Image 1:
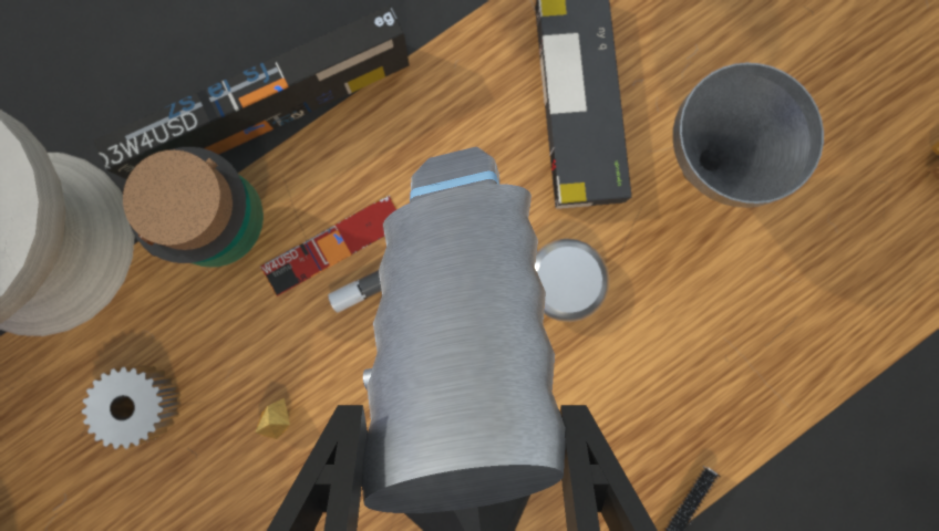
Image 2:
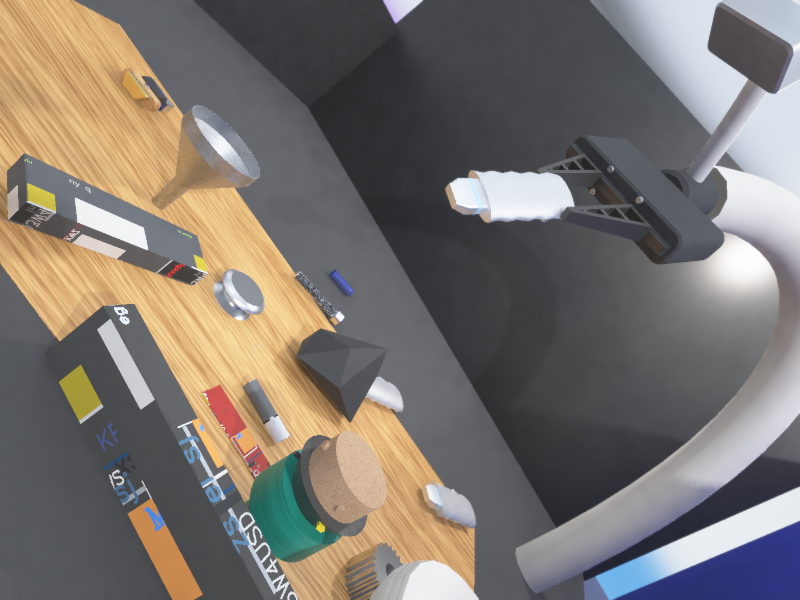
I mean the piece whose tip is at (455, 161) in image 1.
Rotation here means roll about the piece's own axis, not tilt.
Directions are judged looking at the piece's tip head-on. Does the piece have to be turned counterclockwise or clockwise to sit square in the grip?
Counterclockwise
